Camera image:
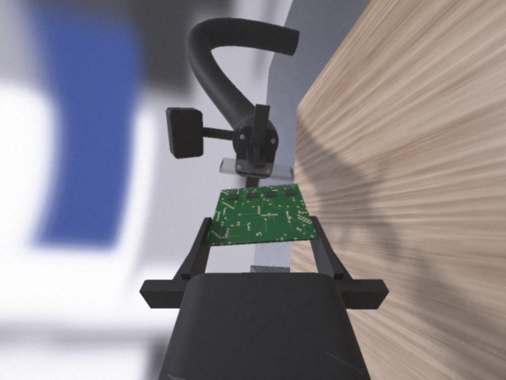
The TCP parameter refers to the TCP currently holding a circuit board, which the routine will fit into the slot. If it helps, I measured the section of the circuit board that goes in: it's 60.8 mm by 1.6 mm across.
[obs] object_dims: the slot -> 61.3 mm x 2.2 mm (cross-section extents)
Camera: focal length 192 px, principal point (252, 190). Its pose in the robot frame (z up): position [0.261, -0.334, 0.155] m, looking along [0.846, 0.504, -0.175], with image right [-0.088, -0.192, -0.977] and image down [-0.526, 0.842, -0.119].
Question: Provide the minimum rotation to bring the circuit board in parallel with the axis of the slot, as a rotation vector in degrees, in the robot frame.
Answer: [0, 0, 0]
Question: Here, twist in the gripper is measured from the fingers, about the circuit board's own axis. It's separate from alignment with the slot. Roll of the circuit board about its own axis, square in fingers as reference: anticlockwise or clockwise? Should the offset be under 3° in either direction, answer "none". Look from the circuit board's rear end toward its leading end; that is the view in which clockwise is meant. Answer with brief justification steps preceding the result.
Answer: Across its leading end, its midline runs from (222, 190) to (295, 184)
Square in the fingers, that would run from (222, 188) to (295, 186)
So it's rolled about 4° anticlockwise
Final answer: anticlockwise
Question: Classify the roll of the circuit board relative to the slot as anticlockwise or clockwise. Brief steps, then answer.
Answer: Across its leading end, its midline runs from (222, 190) to (295, 184)
Matched to the slot, that would run from (222, 183) to (294, 191)
So it's rolled about 13° anticlockwise
Final answer: anticlockwise
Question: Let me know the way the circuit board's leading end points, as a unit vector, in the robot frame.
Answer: [1.00, -0.01, -0.10]
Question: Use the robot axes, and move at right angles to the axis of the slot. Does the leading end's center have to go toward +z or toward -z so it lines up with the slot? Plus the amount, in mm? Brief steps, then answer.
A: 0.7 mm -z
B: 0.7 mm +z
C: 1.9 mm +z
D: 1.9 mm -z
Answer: Move to the right ≈ -0.9 mm, along [-0.10, -0.23, -0.97]
Move away from the viewer ≈ -4.3 mm, along [-0.02, 0.97, -0.23]
z: -0.9 × -0.97 + -4.3 × -0.23 = 1.9 mm
Final answer: C
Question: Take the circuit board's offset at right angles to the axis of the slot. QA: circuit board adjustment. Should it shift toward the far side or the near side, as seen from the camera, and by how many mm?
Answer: Near side, 4.3 mm
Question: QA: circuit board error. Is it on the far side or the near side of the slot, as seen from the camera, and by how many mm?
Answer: Far side, 4.3 mm
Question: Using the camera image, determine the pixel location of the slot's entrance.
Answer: (257, 175)
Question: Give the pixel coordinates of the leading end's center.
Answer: (258, 187)
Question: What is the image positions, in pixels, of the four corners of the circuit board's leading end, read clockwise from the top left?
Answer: (222, 189), (295, 183), (295, 185), (222, 191)
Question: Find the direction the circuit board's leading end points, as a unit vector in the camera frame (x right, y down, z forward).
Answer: [0.01, -0.52, 0.86]
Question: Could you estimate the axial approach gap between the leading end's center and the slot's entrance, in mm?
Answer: 13.8
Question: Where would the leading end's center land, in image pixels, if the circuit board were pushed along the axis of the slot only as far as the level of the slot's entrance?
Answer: (258, 179)
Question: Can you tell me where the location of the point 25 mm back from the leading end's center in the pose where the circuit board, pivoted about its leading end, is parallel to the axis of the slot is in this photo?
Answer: (259, 205)
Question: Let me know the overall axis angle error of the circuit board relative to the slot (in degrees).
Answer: 0
